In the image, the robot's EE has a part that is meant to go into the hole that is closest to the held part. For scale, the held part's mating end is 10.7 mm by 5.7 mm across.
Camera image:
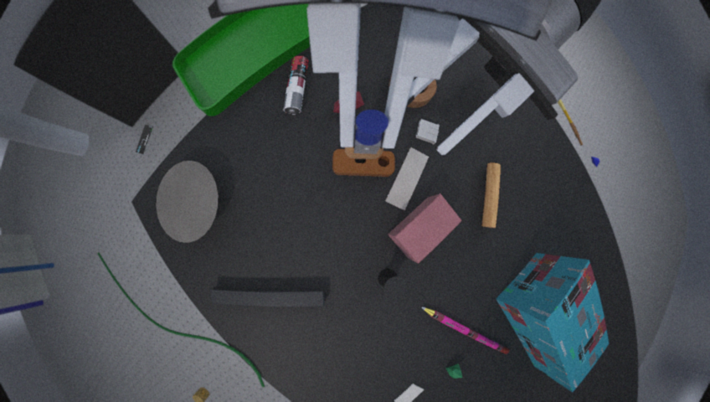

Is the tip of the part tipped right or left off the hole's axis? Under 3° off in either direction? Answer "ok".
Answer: ok
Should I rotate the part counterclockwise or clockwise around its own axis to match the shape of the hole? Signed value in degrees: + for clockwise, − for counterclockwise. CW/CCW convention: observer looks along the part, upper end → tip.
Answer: 0
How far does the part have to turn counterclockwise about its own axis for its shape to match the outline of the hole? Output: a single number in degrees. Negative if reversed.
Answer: 0
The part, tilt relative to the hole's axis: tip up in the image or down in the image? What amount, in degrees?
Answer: 4° up
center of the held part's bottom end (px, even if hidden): [361, 155]
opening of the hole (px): [360, 160]
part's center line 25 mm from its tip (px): [363, 149]
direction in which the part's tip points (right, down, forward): [-0.03, 0.01, 1.00]
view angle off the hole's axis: 15°
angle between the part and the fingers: 23°
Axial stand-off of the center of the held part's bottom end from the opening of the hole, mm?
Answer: Unclear when looking along the axis: probably 2 to 26 mm. A side view would help.
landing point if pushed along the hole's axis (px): [360, 160]
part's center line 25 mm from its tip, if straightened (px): [364, 147]
